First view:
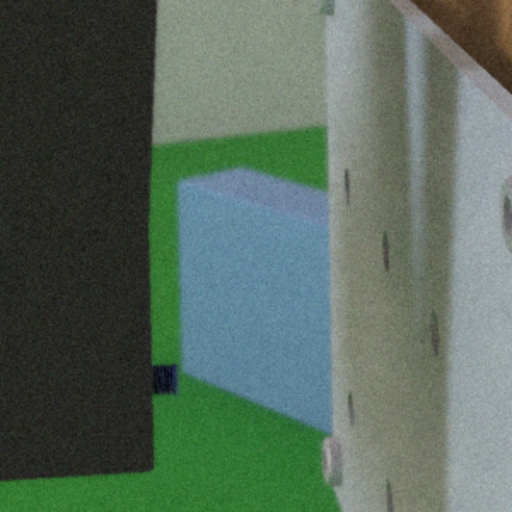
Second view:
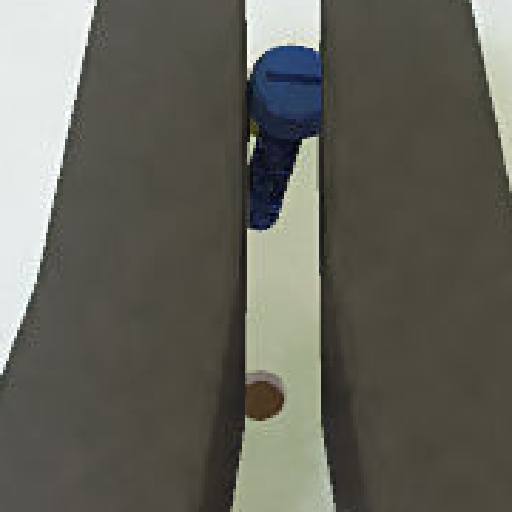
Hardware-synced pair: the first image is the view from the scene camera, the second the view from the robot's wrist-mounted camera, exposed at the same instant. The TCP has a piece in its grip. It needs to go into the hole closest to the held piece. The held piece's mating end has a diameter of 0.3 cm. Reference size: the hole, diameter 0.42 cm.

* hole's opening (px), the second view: (259, 395)
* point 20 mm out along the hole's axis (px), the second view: (256, 275)
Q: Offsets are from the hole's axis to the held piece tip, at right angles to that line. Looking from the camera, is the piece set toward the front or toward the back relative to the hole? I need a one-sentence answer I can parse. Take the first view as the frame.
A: It is set toward the back.
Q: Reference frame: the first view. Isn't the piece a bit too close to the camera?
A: No
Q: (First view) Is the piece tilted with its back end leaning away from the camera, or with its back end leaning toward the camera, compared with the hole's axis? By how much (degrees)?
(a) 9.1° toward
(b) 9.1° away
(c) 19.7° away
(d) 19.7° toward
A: b
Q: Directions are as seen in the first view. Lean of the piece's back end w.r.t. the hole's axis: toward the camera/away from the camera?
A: away
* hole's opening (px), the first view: (434, 332)
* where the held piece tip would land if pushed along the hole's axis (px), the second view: (261, 359)
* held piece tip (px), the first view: (177, 379)
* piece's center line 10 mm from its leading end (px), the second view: (280, 134)
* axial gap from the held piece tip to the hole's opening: 23.2 mm
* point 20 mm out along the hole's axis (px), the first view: (212, 344)
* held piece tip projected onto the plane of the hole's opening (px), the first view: (435, 364)
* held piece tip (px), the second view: (257, 213)
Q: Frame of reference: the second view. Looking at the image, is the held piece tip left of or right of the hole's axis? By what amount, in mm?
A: right, 0.2 mm
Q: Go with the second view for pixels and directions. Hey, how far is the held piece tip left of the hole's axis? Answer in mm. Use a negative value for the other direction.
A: -0.2
